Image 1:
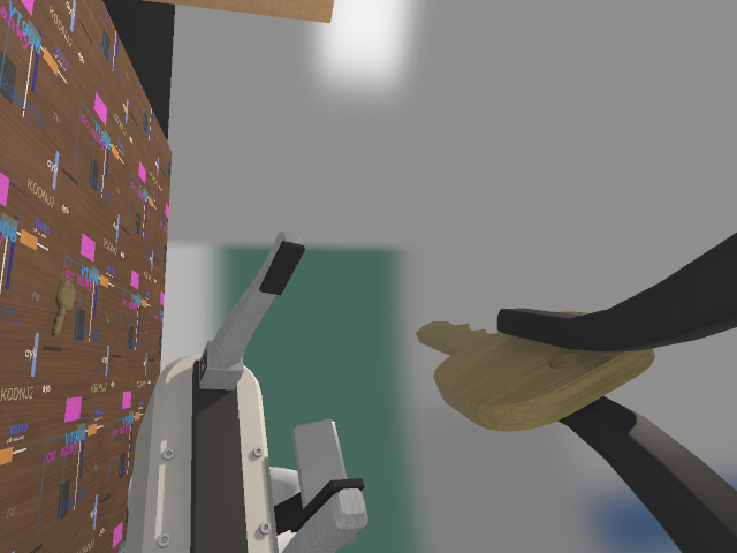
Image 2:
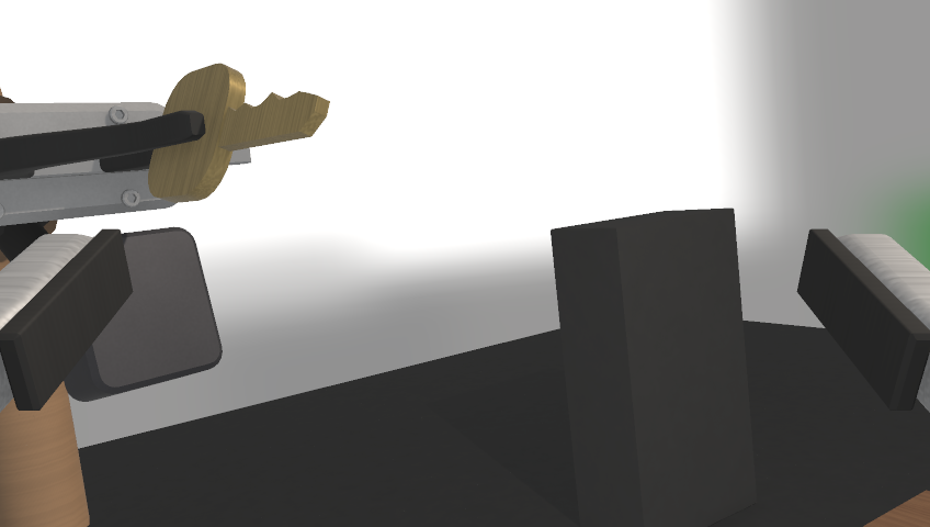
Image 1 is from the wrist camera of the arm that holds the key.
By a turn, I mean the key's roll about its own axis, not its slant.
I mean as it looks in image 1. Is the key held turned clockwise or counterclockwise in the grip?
Counterclockwise
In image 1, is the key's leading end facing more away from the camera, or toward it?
Away
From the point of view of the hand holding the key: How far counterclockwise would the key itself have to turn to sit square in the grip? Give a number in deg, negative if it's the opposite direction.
-22.8
